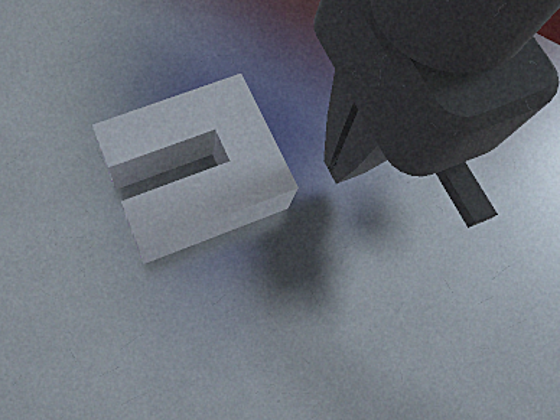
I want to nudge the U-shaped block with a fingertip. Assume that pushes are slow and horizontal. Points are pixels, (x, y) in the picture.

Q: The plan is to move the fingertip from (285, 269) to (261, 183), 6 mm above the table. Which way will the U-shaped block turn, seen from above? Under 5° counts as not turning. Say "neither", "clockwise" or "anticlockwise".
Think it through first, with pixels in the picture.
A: In the picture, it goes mostly up.
The center of mass is at (197, 165). Projected to the push's height, it's at (197, 173).
The push's line passes right of the center of mass.
Pushing up, right of the center of mass, turns it counterclockwise.
Answer: anticlockwise
